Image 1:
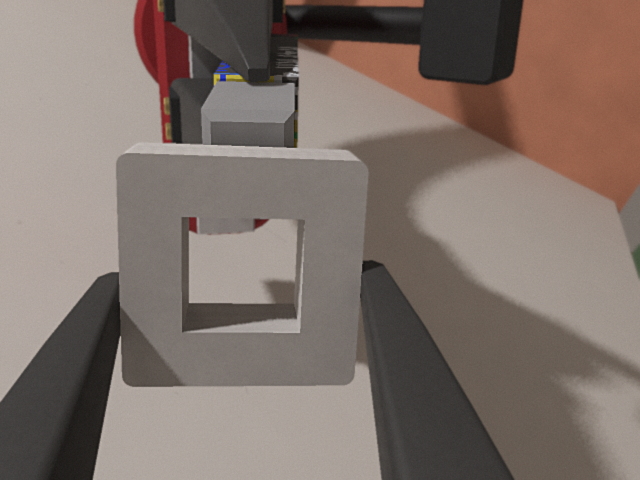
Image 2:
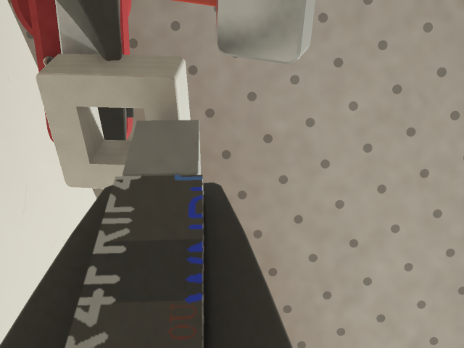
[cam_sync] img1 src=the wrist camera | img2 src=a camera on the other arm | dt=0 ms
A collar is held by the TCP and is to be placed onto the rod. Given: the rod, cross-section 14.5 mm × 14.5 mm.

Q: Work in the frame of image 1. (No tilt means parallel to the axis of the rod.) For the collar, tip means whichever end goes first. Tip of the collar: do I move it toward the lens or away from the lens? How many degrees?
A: Toward the lens, 9°

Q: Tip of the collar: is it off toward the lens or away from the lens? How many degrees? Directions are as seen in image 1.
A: Away from the lens, 9°

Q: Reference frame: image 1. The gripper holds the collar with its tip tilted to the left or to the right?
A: The tip is tilted to the left.

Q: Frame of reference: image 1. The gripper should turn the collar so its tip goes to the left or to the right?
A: So the tip goes to the right.

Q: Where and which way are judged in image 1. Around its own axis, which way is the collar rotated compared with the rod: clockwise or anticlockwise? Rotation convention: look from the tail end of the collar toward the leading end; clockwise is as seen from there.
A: clockwise

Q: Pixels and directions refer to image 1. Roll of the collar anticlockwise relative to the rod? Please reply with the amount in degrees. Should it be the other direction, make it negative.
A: -2

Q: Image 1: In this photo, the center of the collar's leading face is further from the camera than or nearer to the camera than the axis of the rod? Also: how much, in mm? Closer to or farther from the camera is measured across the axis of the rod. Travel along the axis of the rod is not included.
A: 14 mm further

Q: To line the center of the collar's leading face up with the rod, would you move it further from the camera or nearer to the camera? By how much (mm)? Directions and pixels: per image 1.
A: 14 mm nearer

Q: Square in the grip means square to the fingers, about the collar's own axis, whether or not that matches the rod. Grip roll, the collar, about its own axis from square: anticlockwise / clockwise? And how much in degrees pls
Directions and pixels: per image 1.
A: 5° clockwise
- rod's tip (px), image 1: [247, 157]
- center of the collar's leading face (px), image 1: [243, 253]
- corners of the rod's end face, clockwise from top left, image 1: [210, 121], [284, 122], [283, 192], [212, 190]
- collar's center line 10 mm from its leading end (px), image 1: [242, 272]
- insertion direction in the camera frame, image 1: [-0.04, -0.40, 0.92]
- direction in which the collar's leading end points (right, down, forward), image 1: [-0.11, -0.25, 0.96]
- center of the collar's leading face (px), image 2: [115, 137]
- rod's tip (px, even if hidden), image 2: [170, 144]
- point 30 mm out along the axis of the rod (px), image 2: [176, 96]
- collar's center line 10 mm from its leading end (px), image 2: [126, 118]
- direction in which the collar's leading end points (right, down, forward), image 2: [-0.10, 0.58, -0.81]
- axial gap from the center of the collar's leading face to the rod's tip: 5 mm
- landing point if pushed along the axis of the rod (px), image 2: [112, 147]
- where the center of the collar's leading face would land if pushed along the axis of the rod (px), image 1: [245, 239]

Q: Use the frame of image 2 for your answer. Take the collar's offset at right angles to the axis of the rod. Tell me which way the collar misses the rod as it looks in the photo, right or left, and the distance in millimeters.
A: Left, 13 millimeters

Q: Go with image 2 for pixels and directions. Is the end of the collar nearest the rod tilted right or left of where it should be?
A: left
